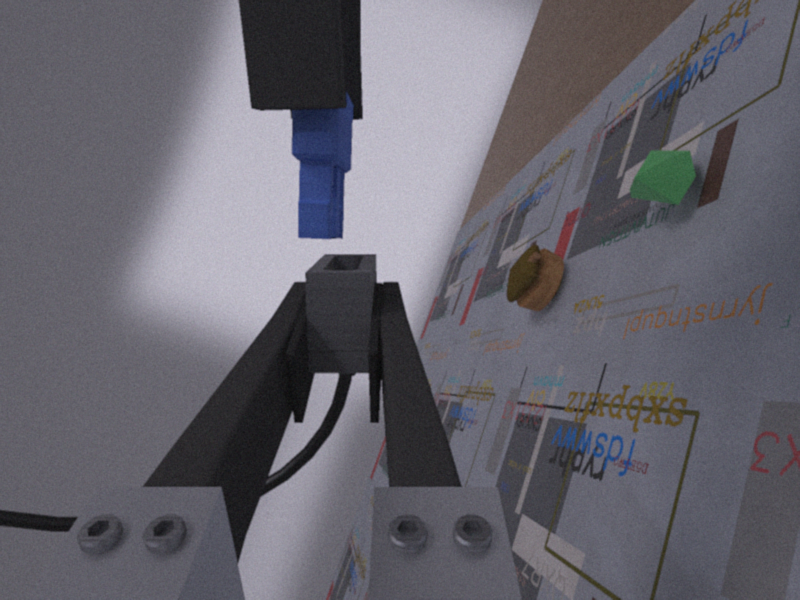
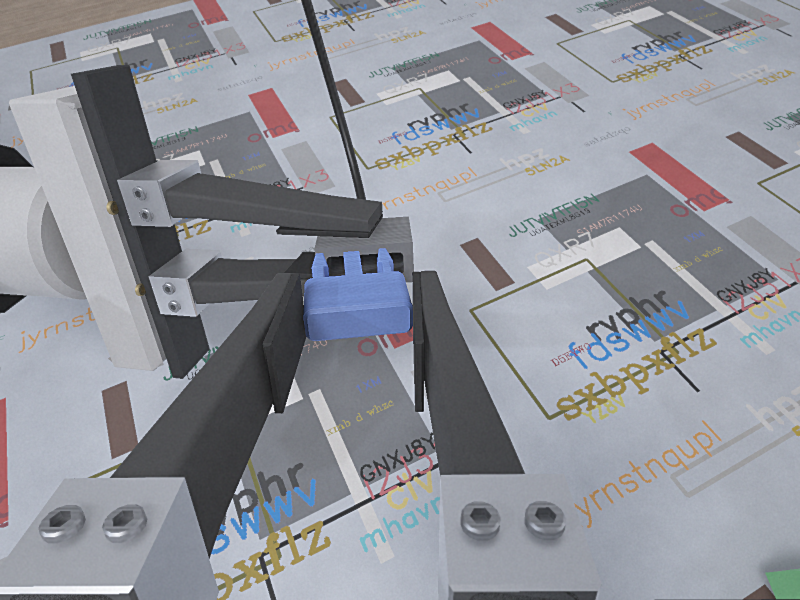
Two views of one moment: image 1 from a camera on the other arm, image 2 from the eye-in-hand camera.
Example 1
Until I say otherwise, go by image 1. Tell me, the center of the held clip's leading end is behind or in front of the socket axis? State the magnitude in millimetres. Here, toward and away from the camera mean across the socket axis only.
3.2 mm in front
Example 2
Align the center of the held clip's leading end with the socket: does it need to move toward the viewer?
No
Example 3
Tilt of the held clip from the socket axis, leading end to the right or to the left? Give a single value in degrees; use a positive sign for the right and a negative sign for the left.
-3.1
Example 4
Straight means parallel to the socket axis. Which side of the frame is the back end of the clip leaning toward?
Right
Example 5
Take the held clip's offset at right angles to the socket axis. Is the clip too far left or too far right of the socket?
left
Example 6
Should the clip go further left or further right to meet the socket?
right
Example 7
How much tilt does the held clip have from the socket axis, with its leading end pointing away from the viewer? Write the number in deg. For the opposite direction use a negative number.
-4.9
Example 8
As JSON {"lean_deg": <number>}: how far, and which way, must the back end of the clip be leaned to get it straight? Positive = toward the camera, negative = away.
{"lean_deg": 4.9}
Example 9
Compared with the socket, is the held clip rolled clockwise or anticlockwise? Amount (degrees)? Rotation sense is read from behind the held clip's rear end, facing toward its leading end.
1.8° clockwise
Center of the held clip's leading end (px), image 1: (322, 238)
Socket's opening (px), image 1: (344, 262)
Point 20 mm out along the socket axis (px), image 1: (343, 182)
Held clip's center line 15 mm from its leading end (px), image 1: (323, 176)
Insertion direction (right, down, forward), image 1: [0.00, 0.98, 0.22]
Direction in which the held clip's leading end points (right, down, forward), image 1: [-0.04, 0.99, 0.13]
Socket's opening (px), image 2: (365, 265)
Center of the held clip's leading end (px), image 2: (351, 261)
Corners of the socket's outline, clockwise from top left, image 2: (325, 257), (403, 251), (404, 274), (328, 279)
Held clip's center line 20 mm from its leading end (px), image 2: (355, 293)
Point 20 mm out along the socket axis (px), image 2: (364, 294)
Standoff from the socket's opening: 6.5 mm
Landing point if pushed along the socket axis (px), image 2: (352, 252)
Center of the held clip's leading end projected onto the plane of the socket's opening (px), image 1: (323, 264)
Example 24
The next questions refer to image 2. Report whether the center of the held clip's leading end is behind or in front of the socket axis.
In front
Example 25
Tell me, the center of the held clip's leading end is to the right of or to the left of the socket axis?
Left
